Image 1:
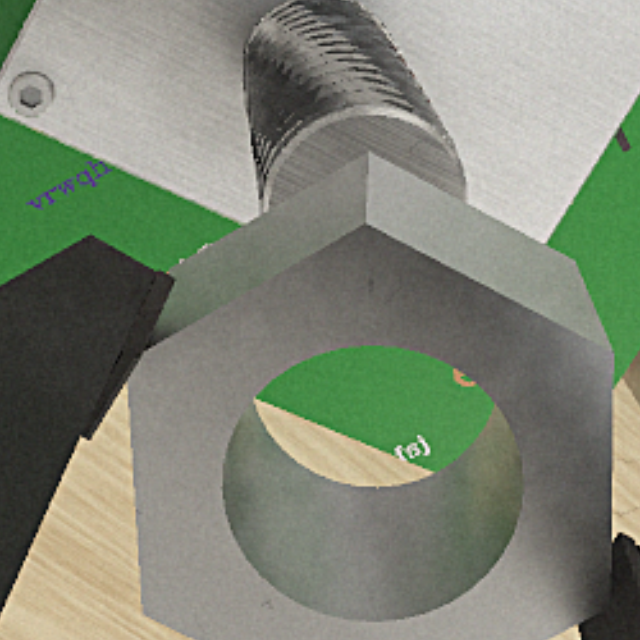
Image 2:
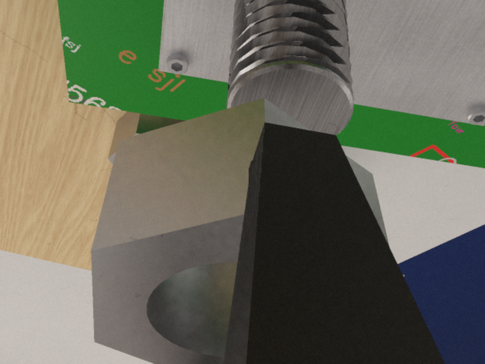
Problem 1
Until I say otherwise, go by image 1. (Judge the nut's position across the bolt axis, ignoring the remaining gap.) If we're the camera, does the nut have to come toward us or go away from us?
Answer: toward us
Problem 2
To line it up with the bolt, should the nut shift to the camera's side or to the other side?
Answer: the camera's side
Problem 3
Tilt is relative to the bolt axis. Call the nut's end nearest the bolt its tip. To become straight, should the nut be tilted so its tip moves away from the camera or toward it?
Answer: It should be tilted so its tip moves toward the camera.
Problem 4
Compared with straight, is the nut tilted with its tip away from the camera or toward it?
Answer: It's tilted with its tip away from the camera.
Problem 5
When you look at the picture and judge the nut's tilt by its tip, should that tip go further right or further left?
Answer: The tip should go further left.
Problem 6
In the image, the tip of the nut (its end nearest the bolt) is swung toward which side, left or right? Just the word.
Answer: right
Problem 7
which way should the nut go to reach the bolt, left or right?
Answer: right
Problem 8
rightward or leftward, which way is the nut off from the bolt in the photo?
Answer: leftward
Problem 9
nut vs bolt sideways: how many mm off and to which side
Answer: 4.1 mm, left
